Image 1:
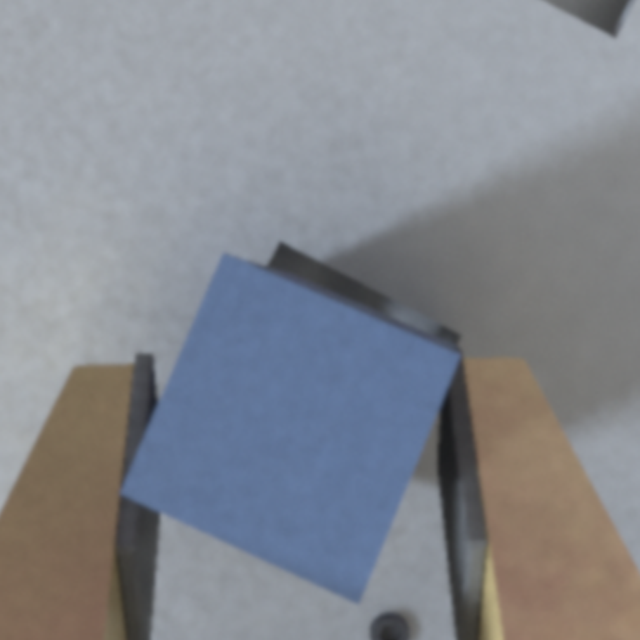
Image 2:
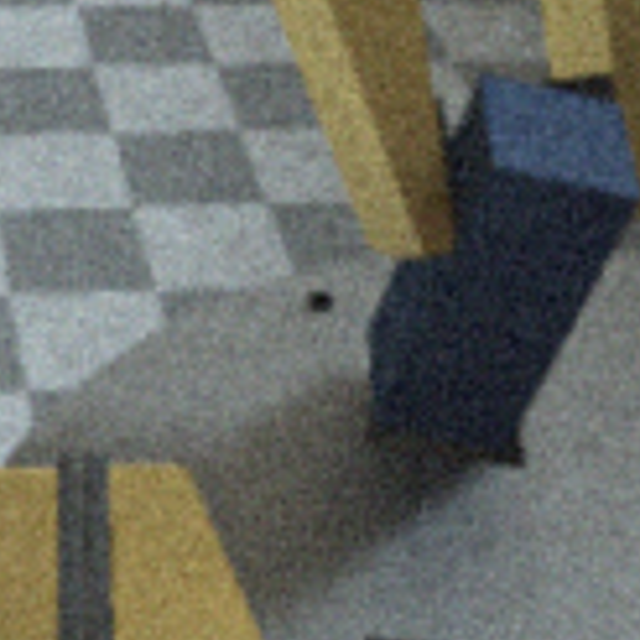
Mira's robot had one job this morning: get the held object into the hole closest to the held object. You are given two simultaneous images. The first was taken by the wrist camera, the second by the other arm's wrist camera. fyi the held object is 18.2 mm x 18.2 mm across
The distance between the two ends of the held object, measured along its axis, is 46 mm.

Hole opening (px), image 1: (323, 379)
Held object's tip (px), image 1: (339, 395)
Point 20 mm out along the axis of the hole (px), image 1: (329, 426)
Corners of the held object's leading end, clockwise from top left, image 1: (291, 274), (459, 346), (388, 521), (219, 444)
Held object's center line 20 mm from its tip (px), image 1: (321, 406)
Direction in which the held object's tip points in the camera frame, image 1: [0.10, 0.15, 0.98]
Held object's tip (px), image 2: (434, 389)
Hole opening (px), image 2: (444, 407)
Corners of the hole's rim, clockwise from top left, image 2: (369, 350), (518, 370), (526, 469), (367, 447)
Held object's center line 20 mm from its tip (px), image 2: (485, 284)
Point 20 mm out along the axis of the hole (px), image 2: (469, 289)
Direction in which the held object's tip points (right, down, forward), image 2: [-0.22, 0.76, 0.61]
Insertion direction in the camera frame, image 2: [-0.06, 0.85, 0.53]
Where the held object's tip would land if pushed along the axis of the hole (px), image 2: (431, 404)
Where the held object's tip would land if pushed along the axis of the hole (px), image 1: (338, 390)

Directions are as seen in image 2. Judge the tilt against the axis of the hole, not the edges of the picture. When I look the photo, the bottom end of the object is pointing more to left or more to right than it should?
left

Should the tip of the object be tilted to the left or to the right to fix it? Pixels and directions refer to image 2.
The tip should be tilted to the right.

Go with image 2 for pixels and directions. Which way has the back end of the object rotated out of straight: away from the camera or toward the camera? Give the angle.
Toward the camera, 4°

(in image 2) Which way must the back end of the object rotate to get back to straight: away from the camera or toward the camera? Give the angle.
Away from the camera, 4°

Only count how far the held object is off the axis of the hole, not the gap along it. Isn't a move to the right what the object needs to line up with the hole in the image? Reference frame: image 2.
Yes

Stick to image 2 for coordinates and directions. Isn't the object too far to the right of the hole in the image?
No

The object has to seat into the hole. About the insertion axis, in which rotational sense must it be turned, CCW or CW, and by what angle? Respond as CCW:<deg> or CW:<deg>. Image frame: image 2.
CW:5

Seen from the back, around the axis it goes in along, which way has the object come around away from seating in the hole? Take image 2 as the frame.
Counterclockwise

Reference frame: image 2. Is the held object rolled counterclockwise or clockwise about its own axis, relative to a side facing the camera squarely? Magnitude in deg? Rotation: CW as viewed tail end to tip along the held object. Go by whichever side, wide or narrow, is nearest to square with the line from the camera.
22° counterclockwise

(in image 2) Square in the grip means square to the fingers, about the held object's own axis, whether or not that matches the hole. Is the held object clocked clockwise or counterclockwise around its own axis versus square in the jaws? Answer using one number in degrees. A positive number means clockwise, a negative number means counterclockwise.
24

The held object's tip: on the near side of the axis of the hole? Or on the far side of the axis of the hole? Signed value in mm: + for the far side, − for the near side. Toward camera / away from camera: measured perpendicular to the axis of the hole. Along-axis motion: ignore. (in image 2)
0.0

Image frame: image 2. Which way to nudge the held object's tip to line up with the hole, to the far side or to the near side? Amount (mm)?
0.0 mm

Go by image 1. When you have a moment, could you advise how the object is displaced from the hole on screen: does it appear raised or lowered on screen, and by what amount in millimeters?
Lowered, 1.1 mm

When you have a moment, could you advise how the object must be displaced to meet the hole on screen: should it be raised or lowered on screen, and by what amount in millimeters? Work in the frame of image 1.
Raised, 1.1 mm

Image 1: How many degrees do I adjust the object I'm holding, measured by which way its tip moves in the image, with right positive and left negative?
-6°

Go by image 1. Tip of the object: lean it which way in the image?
Left
